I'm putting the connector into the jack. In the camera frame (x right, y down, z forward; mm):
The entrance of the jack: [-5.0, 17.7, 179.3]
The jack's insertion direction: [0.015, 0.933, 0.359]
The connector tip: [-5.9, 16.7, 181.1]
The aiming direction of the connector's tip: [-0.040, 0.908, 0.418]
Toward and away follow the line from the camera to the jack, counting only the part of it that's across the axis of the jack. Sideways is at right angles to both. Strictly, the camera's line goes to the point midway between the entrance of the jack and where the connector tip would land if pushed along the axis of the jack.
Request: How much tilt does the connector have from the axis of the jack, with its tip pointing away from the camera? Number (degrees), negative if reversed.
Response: 4
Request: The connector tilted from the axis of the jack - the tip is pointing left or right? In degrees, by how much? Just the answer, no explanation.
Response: Left, 3°
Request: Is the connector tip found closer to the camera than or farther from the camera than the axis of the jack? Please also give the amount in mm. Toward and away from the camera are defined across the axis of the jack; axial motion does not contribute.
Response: Farther, 2.0 mm
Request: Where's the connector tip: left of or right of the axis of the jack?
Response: Left
